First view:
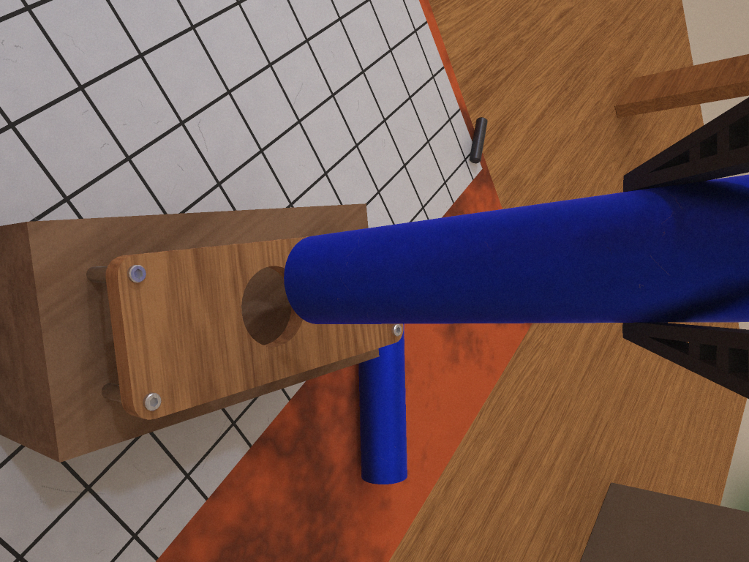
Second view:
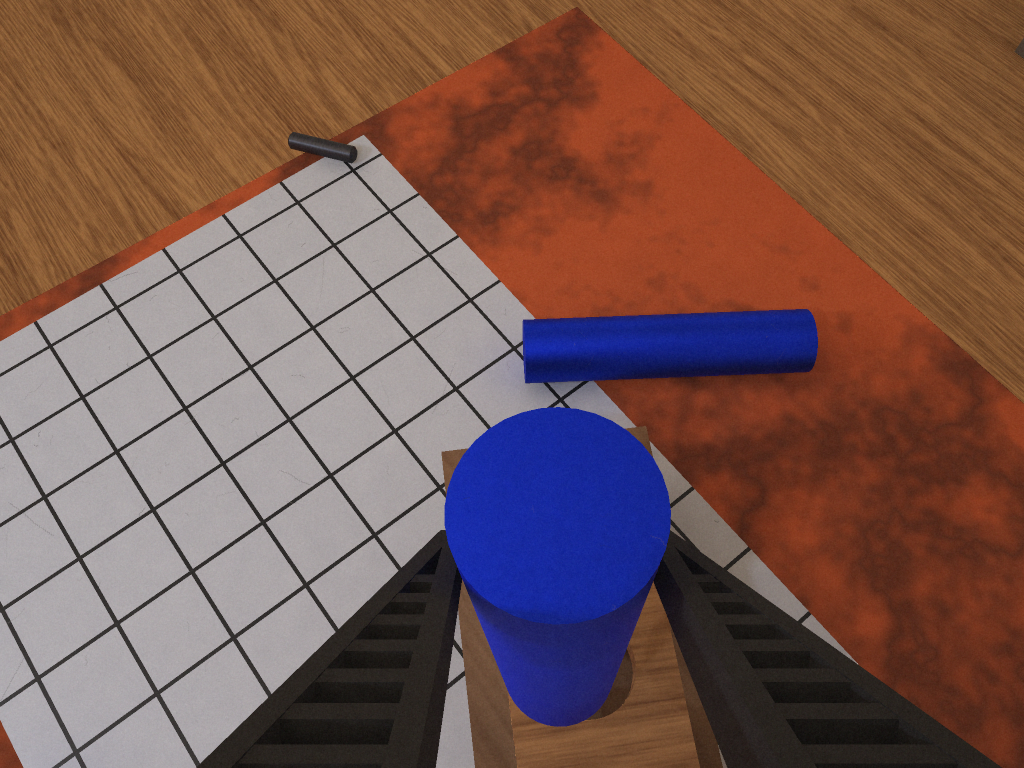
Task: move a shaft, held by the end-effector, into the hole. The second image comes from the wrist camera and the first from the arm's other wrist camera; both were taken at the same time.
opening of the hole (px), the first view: (274, 306)
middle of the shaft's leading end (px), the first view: (317, 279)
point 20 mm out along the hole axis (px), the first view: (313, 308)
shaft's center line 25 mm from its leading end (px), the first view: (376, 275)
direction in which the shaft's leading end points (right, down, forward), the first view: [-0.75, 0.05, 0.66]
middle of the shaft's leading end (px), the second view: (558, 667)
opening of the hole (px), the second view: (586, 666)
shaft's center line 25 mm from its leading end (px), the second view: (558, 650)
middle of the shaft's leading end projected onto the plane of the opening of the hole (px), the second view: (553, 681)
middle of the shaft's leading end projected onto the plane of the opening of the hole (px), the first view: (265, 280)
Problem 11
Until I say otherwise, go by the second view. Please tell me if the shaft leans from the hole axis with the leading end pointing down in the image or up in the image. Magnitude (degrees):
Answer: 0°
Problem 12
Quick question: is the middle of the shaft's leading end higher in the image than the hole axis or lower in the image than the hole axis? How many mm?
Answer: 4.1 mm lower
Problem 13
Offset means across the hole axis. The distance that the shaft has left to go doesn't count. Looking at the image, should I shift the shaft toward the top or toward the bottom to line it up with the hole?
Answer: Shift it toward the top of the image.
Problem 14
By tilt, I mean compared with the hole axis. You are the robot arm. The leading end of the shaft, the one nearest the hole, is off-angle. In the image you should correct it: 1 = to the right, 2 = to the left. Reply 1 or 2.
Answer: 2
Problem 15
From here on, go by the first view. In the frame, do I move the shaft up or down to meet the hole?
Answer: down
